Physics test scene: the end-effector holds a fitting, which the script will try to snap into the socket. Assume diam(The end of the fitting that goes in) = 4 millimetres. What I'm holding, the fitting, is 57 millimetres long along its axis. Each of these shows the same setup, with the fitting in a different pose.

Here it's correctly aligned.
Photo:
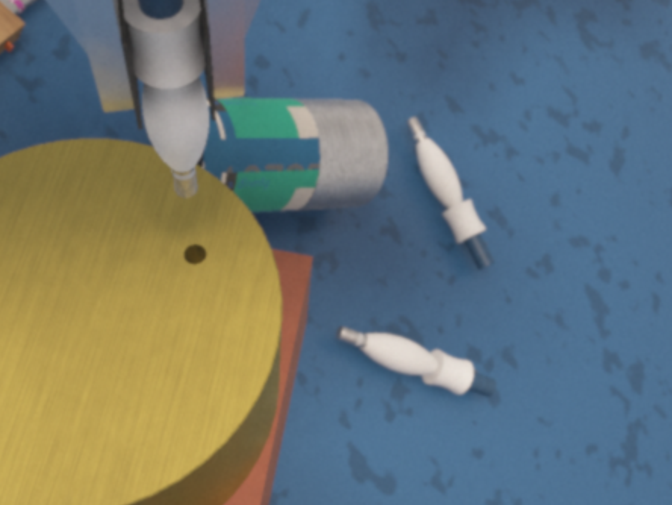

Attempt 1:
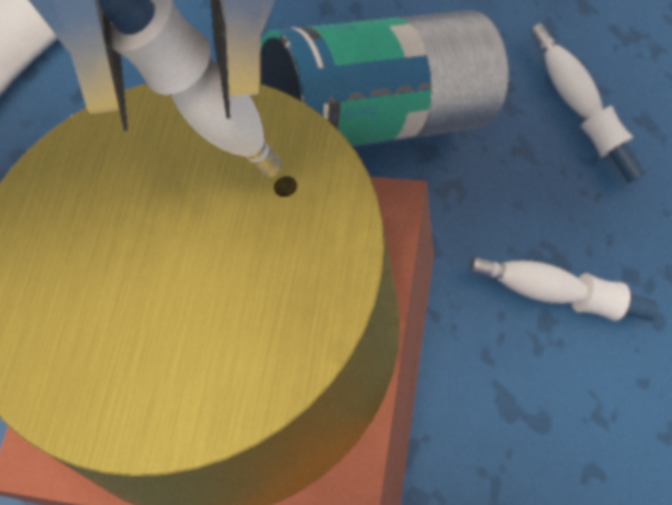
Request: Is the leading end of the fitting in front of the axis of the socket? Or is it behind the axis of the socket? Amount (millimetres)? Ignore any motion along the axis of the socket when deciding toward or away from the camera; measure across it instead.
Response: 0.4 mm in front
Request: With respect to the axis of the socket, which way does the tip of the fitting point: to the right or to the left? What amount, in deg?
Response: 13 degrees right
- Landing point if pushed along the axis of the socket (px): [280, 190]

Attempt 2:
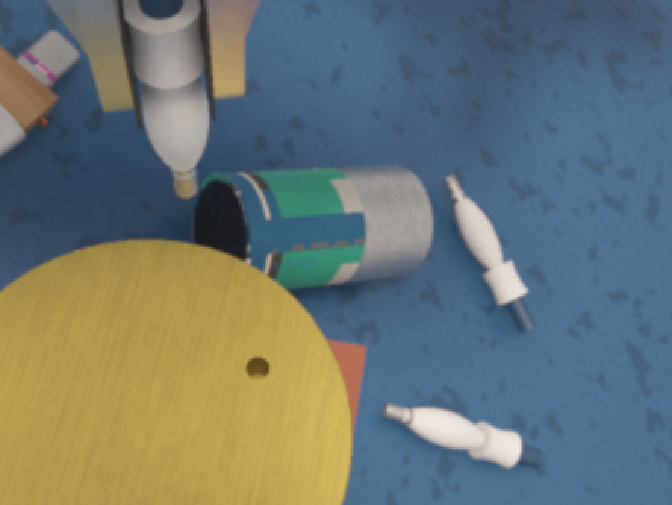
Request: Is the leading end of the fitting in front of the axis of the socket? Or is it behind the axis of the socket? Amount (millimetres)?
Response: 24.2 mm behind
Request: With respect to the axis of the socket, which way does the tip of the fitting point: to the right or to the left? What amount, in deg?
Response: 0 degrees
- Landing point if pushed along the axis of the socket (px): [196, 261]

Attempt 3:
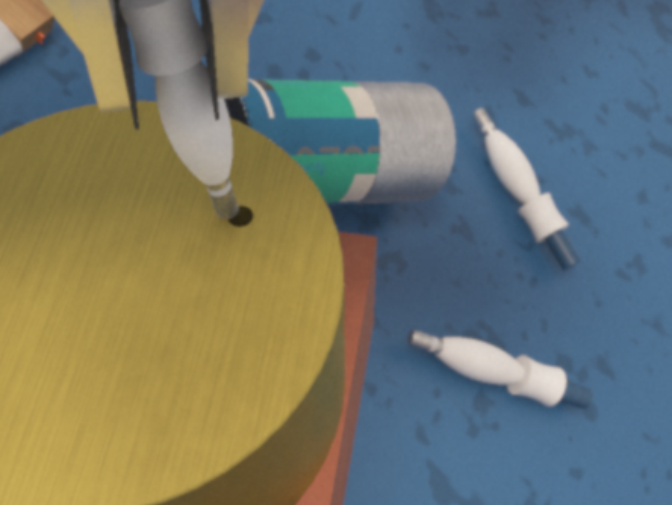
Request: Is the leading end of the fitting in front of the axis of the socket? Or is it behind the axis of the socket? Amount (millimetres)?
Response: 1.2 mm behind
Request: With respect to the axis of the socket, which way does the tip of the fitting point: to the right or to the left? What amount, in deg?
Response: 6 degrees right
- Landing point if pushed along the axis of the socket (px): [227, 212]

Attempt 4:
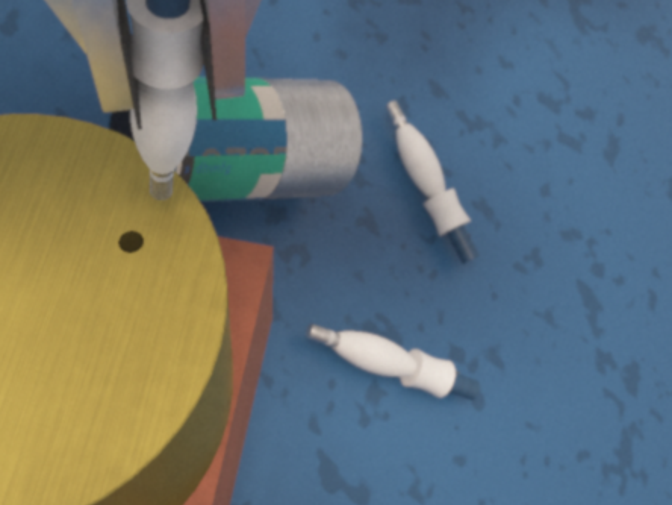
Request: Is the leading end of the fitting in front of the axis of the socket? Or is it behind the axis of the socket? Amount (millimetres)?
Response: 5.5 mm behind
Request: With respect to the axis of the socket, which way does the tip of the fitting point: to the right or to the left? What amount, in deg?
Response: 7 degrees left
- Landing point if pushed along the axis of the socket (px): [164, 208]

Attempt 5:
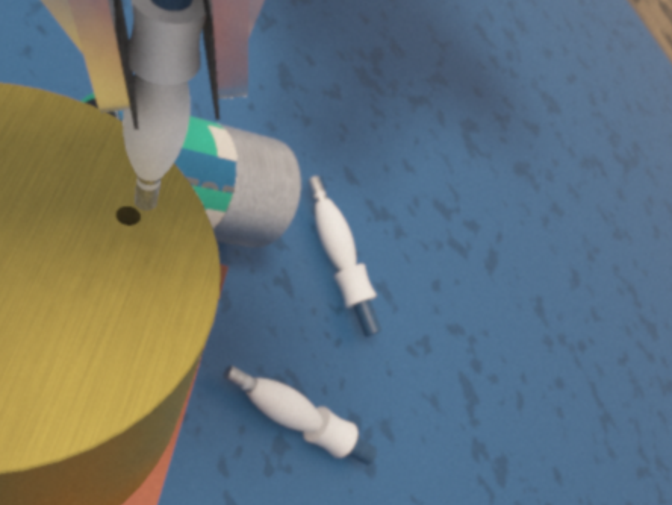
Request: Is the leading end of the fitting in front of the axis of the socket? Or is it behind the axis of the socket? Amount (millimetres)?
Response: 1.2 mm in front
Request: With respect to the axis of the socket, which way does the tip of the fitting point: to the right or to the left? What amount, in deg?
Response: 3 degrees right
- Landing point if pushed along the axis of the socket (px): [141, 223]

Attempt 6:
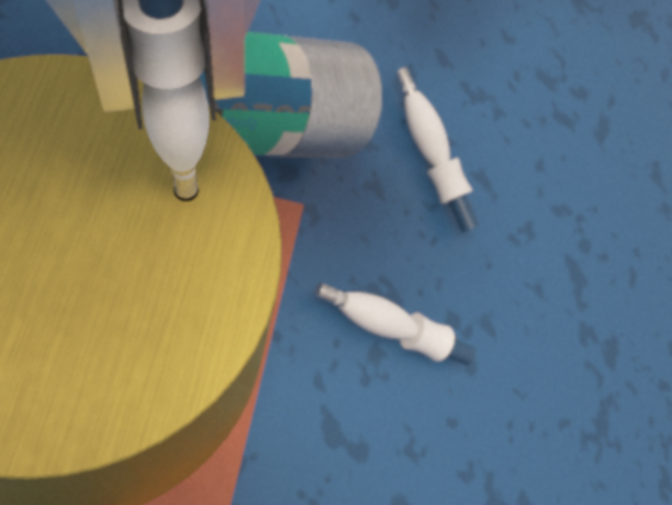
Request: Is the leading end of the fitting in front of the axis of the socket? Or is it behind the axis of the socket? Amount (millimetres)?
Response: 0.3 mm in front
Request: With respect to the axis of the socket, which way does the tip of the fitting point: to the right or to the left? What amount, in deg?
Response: 5 degrees right
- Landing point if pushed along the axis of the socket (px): [186, 191]

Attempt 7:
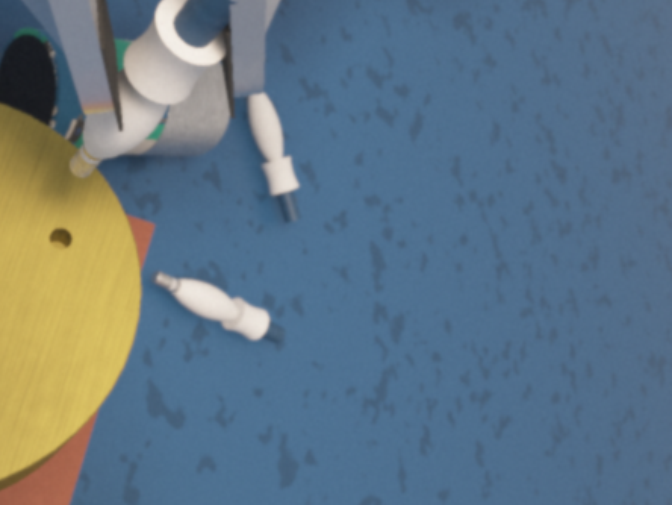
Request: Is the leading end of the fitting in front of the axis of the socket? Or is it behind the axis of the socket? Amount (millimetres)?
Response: 2.7 mm behind
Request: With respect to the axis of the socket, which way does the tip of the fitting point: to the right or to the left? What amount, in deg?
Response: 11 degrees left
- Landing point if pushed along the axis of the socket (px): [60, 225]
